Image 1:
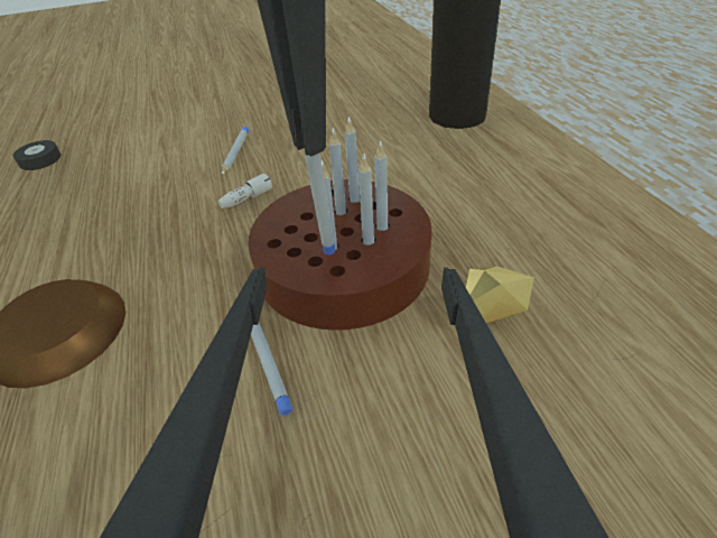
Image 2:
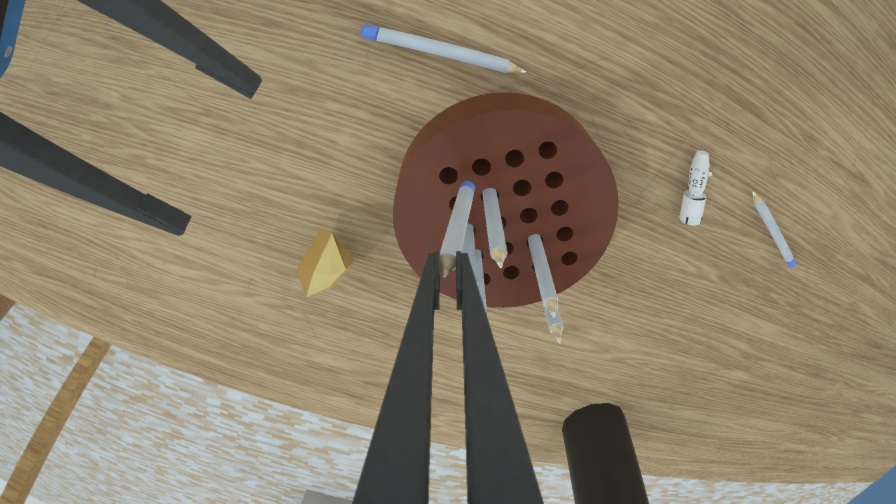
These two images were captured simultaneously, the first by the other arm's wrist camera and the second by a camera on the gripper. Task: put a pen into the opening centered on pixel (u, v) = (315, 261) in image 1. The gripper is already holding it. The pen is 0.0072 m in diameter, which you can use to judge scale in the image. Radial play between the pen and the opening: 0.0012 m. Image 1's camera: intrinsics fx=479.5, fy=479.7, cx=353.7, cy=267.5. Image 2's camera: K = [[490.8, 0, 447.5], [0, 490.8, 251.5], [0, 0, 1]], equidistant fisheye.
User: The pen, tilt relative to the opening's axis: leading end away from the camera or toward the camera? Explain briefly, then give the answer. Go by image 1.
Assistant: If it were straight, the pen would be seen about 50° from end-on
It's seen about 40° from end-on
Its back end leans 50 - 40 = 10° toward the camera, so its leading end points away from the camera
Final answer: away
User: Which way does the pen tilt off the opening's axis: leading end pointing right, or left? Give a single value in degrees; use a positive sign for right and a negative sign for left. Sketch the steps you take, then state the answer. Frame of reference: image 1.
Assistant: Leading end at (329, 251)
50 mm back along its center line: (318, 190)
If it were straight, that would be at (320, 180)
The difference has a component of 3.5 px left
At about 1.9 px/mm, that's 3.5 / 1.9 = 1.8 mm
Its back end leans asin(1.8 / 50) = 2° that way, so its leading end points right
Final answer: 2
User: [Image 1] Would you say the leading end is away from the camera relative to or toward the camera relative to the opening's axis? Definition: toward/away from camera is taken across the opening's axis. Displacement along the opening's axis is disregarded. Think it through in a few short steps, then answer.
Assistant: Image 1: leading end at (329, 251), opening at (315, 261)
Image 2: leading end at (467, 187), opening at (481, 167)
Let g be the gap along the axis, d the offset away from image 1's camera, and s the offset to the right in image 1
s ≈ 9.5 mm
In image 1 it looks 4.8 mm out along the axis: 0.75 g + 0.66 d - 0.01 s = 4.8
In image 2 it looks -8.1 mm across the axis (right is positive): 0.76 d - 0.64 s = -8.1
Solving: g = 8.9 mm, d = -2.7 mm
Final answer: toward
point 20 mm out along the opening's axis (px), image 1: (311, 236)
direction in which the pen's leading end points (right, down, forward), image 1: [0.07, 0.61, 0.79]
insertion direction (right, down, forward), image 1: [0.06, 0.73, 0.68]
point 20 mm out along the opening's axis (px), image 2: (484, 185)
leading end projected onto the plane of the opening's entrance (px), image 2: (466, 179)
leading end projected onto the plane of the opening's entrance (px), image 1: (330, 262)
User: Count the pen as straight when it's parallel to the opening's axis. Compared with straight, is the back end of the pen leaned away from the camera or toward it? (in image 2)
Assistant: Toward the camera
